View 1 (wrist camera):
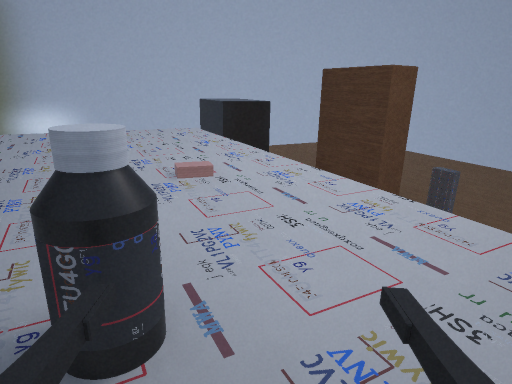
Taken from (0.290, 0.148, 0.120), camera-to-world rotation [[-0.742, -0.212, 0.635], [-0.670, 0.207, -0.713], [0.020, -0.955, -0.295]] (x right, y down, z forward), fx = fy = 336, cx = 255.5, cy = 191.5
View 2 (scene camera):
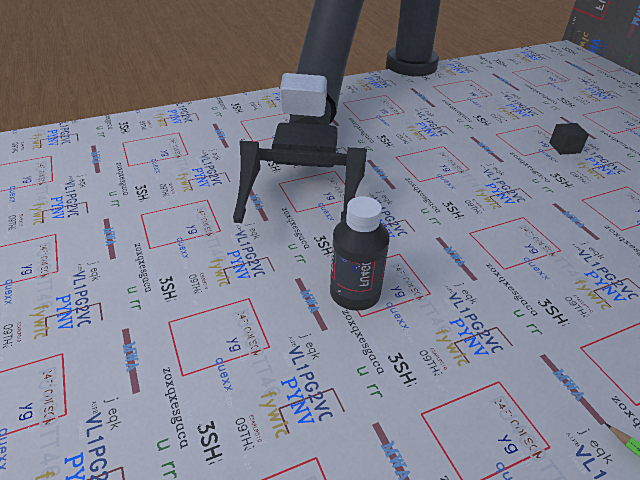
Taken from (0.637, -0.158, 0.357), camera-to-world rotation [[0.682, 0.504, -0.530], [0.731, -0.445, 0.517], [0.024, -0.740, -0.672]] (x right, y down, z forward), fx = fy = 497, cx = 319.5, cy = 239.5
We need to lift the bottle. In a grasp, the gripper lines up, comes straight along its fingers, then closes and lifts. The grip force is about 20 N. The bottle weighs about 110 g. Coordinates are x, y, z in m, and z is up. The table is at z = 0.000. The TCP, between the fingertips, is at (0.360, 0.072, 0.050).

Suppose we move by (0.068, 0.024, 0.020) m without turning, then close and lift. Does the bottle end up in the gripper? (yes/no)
yes

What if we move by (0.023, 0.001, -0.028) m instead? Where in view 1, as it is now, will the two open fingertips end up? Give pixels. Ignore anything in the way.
(96, 328) and (318, 330)

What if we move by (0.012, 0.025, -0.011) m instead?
(29, 336) and (310, 339)
